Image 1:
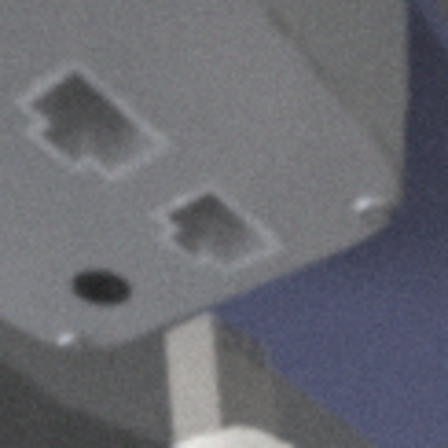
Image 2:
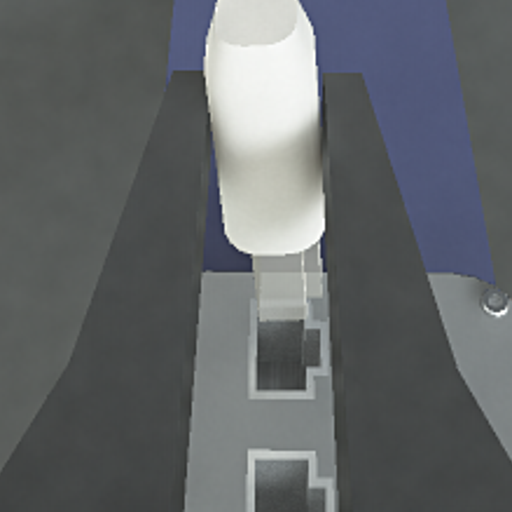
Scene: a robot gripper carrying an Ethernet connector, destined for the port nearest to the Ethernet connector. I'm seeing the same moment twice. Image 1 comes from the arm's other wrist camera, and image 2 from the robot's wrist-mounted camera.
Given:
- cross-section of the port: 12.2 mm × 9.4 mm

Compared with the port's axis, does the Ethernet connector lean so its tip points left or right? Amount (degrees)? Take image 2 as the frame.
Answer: 5 degrees right
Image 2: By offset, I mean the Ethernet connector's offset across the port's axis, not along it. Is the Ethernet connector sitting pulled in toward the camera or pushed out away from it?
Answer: Pushed out away from the camera, 1.2 mm.
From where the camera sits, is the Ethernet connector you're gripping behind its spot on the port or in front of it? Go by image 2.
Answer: Behind
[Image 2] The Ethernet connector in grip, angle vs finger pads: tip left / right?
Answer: right
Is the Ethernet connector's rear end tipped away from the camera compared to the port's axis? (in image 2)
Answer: yes
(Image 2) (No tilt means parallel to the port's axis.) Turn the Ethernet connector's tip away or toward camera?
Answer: away
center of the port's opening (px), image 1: (219,231)
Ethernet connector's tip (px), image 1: (218,338)
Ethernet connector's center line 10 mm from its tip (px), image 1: (226,416)
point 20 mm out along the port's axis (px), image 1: (210,380)
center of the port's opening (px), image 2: (281,347)
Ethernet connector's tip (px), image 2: (283,283)
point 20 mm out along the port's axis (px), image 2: (283,265)
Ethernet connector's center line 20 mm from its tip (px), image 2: (272,180)
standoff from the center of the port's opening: 13.9 mm
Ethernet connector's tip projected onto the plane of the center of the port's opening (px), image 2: (281,339)
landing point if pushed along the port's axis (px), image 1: (225,236)
